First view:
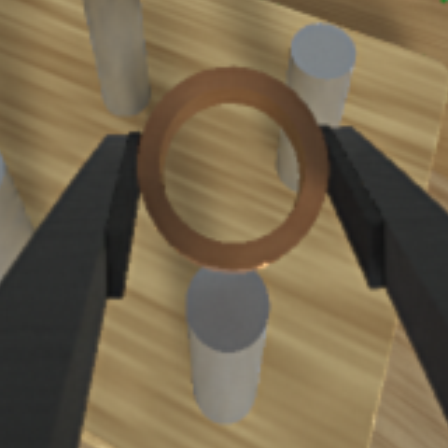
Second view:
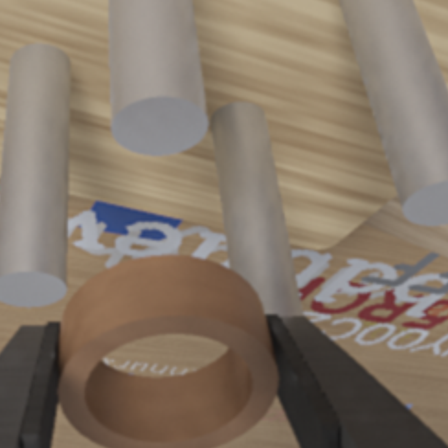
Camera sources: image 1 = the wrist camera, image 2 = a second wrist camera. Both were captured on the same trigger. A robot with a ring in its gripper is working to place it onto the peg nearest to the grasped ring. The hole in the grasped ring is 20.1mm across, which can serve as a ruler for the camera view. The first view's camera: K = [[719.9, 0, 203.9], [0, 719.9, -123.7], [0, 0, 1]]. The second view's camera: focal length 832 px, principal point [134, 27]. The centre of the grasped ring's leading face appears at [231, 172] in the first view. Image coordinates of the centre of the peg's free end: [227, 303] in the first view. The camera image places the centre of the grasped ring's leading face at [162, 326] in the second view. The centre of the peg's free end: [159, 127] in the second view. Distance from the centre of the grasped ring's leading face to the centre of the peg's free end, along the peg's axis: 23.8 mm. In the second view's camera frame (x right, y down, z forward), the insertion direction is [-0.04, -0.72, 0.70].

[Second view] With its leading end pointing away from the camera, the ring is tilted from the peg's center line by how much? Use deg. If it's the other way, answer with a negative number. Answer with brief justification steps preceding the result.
If it were straight, the ring would be seen about 66° from end-on
It's seen about 51° from end-on
Its back end leans 66 - 51 = 15° closer to the camera, so its leading end points farther from the camera
Final answer: 15
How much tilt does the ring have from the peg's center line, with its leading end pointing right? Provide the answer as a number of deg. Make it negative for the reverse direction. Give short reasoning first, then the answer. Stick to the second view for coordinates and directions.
Leading end at [162, 326]
10 mm back along its center line: [169, 395]
If it were straight, that would be at [168, 407]
The difference has a component of 2.0 px right
At about 8.4 px/mm, that's 2.0 / 8.4 = 0.2 mm
Its back end leans asin(0.2 / 10) = 1° that way, so its leading end points left
Final answer: -1
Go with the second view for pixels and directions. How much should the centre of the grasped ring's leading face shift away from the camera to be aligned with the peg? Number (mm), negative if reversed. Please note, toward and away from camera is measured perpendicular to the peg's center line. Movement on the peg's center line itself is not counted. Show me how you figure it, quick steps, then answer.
The second view: leading end at [162, 326], peg at [159, 127]
The first view: leading end at [231, 172], peg at [227, 303]
Let g be the gap along the axis, d the offset away from the second view's camera, and s the offset to the right in the second view
s ≈ -1.5 mm
In the second view it looks 25.3 mm out along the axis: 0.8 g + 0.6 d = 25.3
In the first view it looks 16.7 mm out along the axis: 0.27 g + 0.95 d - 0.15 s = 16.7
Solving: g = 23.7 mm, d = 10.6 mm
Final answer: -10.6
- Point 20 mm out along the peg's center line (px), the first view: [229, 258]
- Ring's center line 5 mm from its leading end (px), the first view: [231, 166]
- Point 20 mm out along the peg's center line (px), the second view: [169, 258]
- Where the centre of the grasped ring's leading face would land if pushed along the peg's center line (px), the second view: [152, 171]
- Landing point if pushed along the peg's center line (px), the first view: [229, 234]
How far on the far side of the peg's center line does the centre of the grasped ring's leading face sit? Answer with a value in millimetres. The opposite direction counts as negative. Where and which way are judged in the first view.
10.6
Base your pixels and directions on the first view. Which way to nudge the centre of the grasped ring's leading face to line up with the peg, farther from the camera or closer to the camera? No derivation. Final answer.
Closer
